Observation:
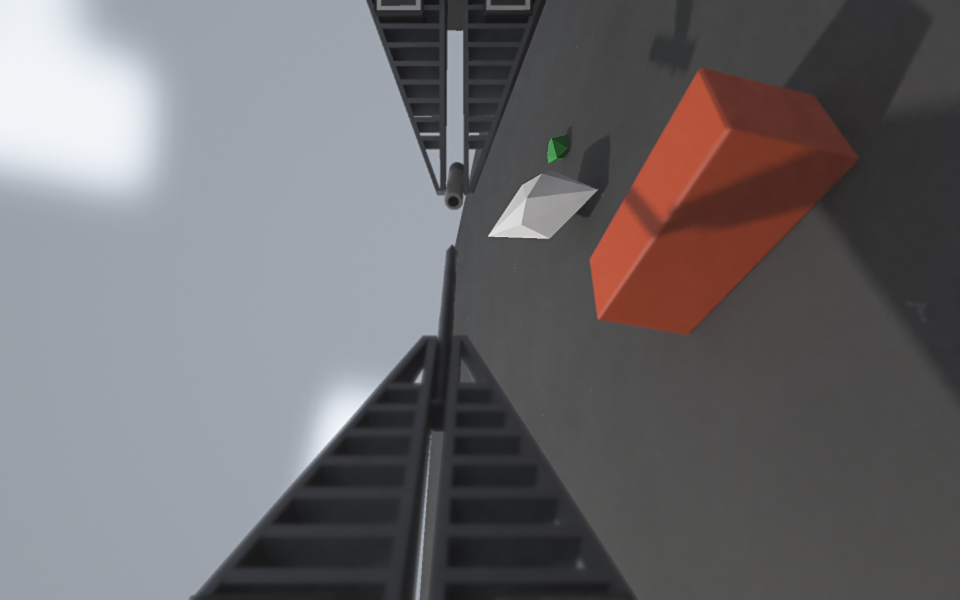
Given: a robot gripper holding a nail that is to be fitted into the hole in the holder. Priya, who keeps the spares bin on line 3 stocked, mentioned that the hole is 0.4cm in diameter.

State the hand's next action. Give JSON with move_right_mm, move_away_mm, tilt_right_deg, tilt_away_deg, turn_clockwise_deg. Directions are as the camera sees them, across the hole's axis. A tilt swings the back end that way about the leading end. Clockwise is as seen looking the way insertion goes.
{"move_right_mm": -1.2, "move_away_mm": -6.8, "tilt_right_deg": -1, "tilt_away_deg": -1, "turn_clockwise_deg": 0}
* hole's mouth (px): (453, 201)
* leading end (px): (452, 245)
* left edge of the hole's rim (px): (447, 200)
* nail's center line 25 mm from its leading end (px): (449, 286)
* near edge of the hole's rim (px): (454, 196)
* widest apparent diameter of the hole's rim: 12 px
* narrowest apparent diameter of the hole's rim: 11 px
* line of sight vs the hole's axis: 21.4°
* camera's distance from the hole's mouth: 17.2 cm
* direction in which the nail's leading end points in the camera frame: [-0.01, -0.54, 0.84]
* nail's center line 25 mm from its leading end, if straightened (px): (448, 285)
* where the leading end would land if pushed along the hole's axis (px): (454, 220)
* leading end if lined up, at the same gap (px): (450, 224)
